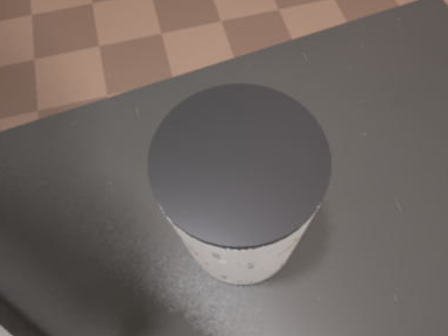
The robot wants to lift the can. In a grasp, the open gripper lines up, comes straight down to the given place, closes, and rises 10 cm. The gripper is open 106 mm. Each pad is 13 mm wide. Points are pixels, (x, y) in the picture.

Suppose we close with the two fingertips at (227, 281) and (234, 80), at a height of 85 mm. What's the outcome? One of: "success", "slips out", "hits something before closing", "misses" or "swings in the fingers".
success
